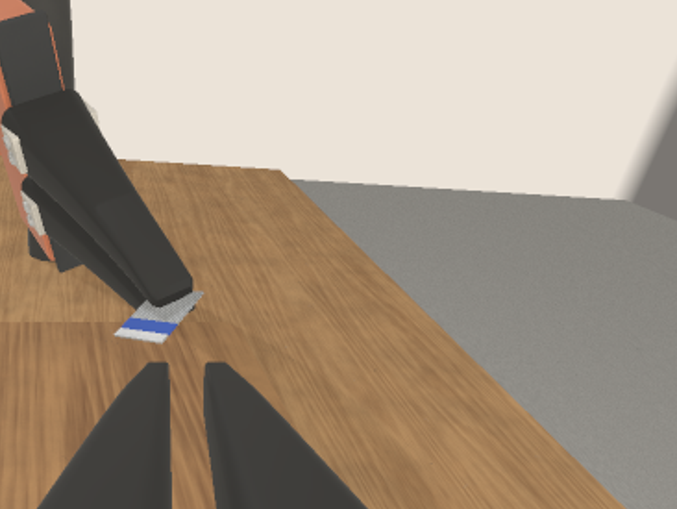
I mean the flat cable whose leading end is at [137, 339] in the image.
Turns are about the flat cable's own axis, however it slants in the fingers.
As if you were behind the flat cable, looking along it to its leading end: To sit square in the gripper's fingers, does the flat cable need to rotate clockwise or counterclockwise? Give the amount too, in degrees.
counterclockwise, 15 degrees
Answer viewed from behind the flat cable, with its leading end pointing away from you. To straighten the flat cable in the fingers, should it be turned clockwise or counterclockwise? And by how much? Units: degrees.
counterclockwise, 15 degrees
